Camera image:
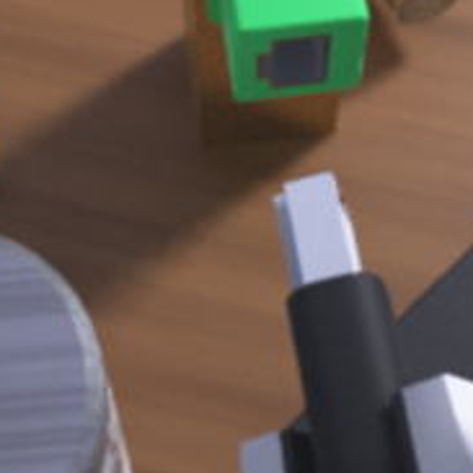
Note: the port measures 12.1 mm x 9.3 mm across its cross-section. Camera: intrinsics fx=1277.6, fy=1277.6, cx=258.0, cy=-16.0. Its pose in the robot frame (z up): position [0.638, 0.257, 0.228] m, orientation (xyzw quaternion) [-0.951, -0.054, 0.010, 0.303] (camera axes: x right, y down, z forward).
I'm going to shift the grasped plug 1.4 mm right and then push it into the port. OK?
No. Twist the grasped plug 14 degrees clockwise, as seen from its rear end. Then make that move, and push it straight in.

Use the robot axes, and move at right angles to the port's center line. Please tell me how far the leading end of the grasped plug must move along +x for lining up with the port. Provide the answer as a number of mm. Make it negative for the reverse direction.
1.4

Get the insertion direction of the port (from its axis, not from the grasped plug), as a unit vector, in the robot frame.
[-0.25, 0.97, 0.00]

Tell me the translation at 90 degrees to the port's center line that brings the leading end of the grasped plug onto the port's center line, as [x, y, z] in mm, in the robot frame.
[1.4, 0.4, -0.2]

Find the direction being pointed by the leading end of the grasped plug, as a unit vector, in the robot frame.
[-0.28, 0.96, 0.01]
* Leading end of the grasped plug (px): (315, 193)
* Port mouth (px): (299, 62)
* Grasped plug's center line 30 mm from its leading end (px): (361, 408)
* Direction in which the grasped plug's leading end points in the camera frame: [-0.17, -0.81, 0.56]
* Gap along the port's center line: 21.7 mm
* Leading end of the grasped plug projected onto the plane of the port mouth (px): (290, 62)
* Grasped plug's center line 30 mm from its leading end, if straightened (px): (356, 408)
